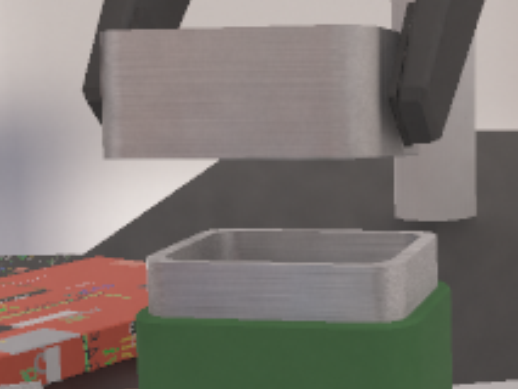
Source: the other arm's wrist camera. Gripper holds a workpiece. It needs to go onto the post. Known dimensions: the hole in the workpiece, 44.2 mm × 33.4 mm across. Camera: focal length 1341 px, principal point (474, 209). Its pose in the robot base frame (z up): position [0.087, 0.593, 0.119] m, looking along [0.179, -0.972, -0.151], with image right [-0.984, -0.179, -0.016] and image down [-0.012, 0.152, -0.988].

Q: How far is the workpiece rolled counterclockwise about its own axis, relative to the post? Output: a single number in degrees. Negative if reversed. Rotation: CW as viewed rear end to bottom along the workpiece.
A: -2
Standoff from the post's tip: 14.8 mm
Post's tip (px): (296, 245)
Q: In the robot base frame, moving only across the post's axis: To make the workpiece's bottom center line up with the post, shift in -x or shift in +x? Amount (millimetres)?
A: 5.6 mm -x
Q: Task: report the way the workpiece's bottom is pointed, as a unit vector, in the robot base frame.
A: [-0.01, 0.10, -1.00]
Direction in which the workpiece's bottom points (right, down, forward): [0.01, 1.00, 0.06]
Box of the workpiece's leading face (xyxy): [87, 154, 428, 160]
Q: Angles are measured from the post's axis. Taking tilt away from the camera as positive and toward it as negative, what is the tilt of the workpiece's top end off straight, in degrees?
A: +5°
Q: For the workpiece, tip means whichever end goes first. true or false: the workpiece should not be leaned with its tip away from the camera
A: false
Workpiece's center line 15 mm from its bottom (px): (265, 69)
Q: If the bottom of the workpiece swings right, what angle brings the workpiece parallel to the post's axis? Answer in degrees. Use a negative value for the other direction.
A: 1
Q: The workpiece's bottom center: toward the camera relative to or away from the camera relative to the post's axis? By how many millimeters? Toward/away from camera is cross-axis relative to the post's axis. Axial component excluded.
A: Can't tell exactly from this view: somewhere between 3.0 mm away and 13.0 mm away. I'd look again from closer, or from another side.
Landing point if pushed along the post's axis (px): (270, 242)
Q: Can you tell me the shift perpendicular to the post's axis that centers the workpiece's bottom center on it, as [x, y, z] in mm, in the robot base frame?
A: [-5.6, 2.7, 0.0]
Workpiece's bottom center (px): (267, 157)
